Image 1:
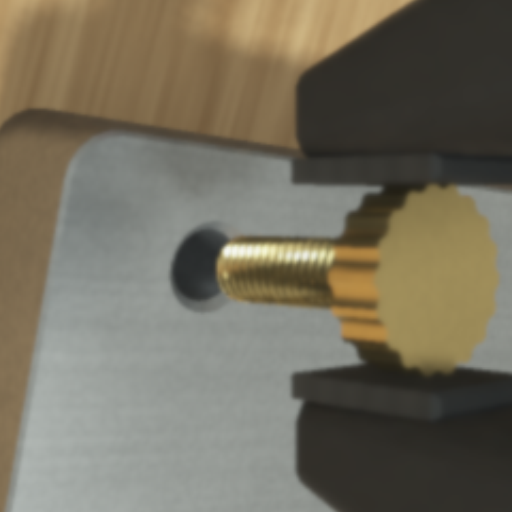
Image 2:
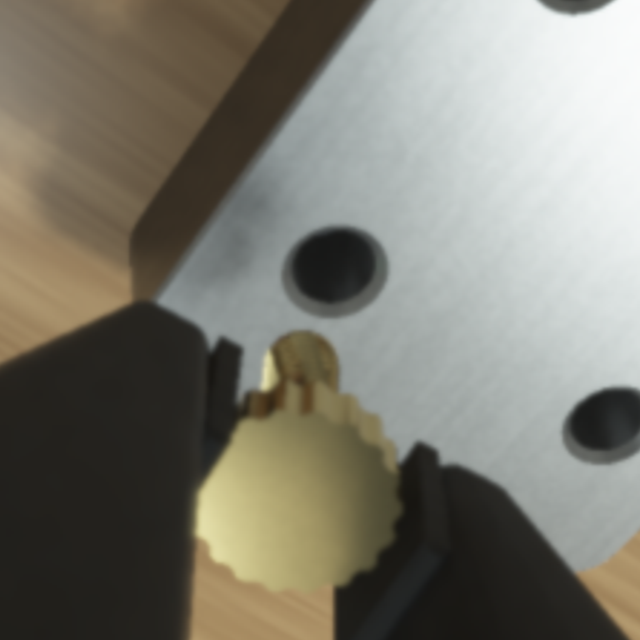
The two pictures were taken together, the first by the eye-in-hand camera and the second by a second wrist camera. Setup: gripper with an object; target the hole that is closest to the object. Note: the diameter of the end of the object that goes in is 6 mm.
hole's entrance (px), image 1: [210, 267]
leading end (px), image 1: [241, 268]
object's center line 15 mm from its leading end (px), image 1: [365, 275]
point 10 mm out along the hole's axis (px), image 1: [272, 292]
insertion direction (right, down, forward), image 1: [-0.64, -0.20, 0.74]
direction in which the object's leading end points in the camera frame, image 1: [-0.71, 0.00, 0.71]
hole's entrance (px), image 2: [335, 272]
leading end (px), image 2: [302, 361]
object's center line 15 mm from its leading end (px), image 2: [298, 450]
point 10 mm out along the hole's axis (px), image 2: [351, 338]
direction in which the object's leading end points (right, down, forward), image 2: [0.05, -0.49, 0.87]
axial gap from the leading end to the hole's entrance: 10 mm
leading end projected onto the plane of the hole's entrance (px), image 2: [289, 296]
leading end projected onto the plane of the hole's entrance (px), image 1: [180, 244]

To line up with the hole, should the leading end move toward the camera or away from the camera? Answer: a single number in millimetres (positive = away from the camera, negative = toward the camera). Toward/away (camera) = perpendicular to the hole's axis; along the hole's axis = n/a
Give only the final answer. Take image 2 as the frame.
-1

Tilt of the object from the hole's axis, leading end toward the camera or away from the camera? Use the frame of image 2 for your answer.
away
